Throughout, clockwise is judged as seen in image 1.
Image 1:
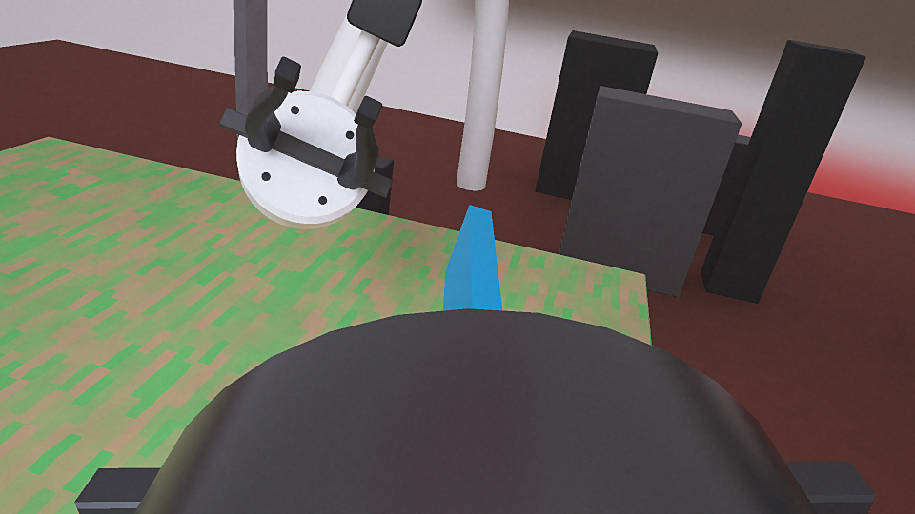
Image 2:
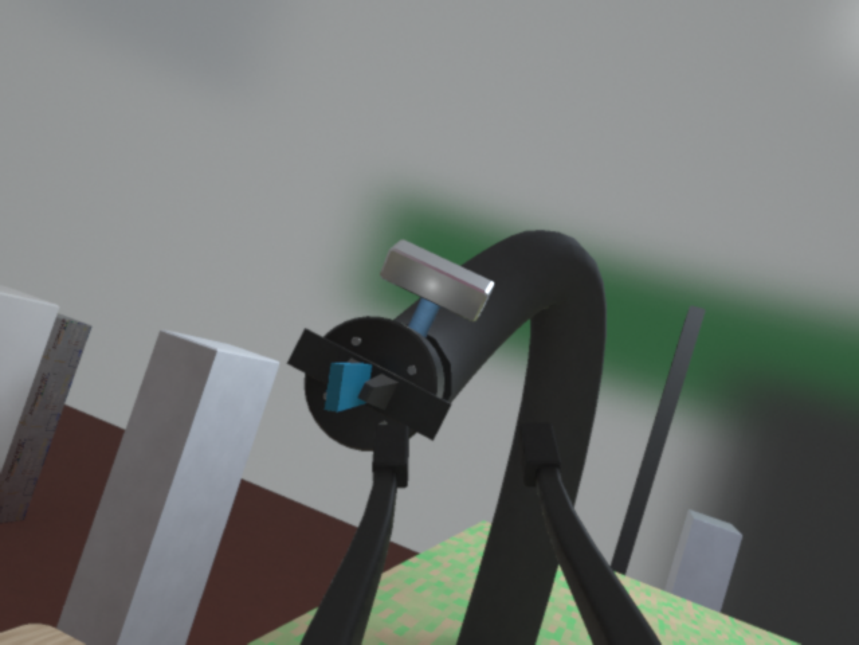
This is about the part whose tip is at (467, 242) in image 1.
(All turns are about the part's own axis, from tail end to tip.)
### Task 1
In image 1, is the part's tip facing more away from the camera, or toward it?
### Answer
away
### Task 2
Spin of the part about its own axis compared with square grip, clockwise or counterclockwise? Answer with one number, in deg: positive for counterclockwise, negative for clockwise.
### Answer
-19
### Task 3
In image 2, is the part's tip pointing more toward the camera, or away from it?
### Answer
toward
